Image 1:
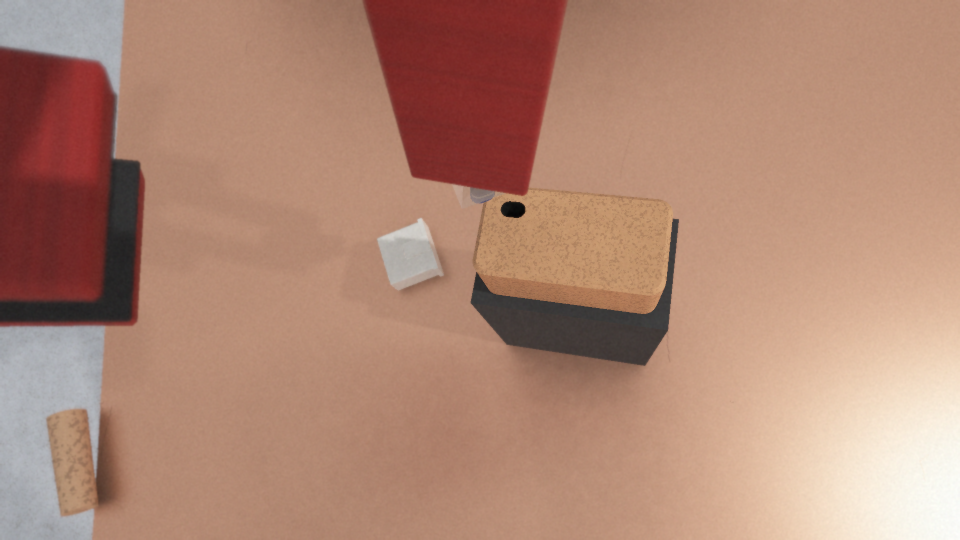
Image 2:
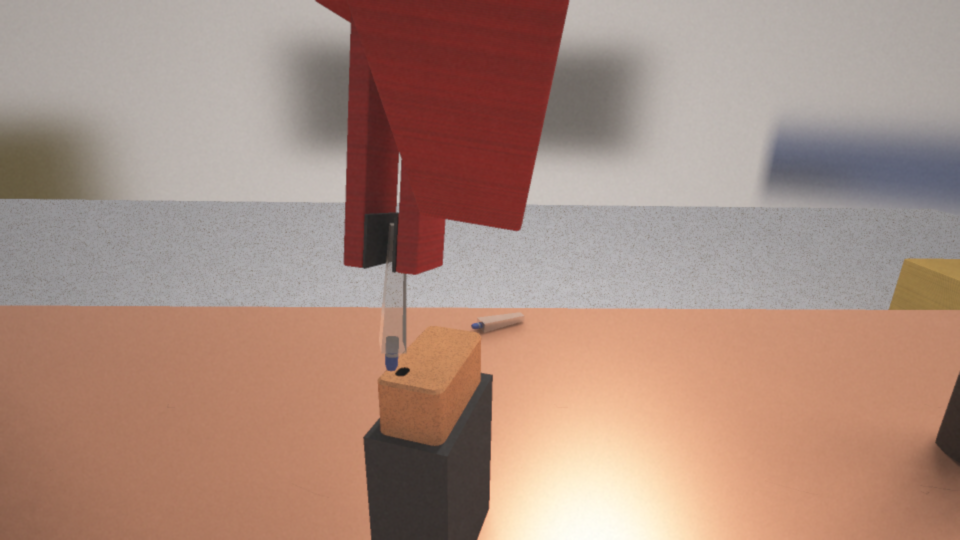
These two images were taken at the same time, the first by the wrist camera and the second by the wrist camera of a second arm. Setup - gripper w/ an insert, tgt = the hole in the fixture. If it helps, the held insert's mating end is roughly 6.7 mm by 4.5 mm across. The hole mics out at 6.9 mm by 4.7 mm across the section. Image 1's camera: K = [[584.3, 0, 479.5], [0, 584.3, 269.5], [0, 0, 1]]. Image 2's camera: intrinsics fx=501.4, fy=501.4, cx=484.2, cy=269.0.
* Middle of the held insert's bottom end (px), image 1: [482, 196]
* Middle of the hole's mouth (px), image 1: [513, 209]
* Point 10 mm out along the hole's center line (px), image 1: [508, 194]
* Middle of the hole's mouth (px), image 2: [402, 371]
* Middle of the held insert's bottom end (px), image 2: [391, 368]
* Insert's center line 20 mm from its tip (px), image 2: [393, 314]
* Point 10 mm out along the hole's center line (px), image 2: [401, 348]
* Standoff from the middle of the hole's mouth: 5 mm
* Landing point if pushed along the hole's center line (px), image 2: [391, 382]
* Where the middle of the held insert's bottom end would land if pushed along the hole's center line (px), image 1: [486, 204]
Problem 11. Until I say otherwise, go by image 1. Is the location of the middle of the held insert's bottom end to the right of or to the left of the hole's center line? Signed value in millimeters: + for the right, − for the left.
-6
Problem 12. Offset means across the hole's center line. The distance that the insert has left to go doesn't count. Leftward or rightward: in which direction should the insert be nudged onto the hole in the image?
Rightward
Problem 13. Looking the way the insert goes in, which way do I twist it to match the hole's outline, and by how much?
Clockwise, 31°
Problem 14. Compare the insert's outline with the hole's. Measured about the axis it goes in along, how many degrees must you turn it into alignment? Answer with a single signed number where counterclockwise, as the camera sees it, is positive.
-31 degrees
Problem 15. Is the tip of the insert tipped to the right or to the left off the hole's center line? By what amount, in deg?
Left, 9°
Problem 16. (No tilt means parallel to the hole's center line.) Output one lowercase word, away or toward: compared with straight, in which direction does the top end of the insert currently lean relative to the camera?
toward
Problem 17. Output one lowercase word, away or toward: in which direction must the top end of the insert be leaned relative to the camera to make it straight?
away
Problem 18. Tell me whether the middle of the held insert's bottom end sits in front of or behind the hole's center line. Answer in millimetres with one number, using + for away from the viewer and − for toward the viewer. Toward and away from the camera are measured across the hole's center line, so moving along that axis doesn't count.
+4
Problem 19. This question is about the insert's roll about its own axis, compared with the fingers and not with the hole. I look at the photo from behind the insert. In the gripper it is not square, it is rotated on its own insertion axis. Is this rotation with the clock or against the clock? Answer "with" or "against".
against
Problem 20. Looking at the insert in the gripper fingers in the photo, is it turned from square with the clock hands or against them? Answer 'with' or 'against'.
against
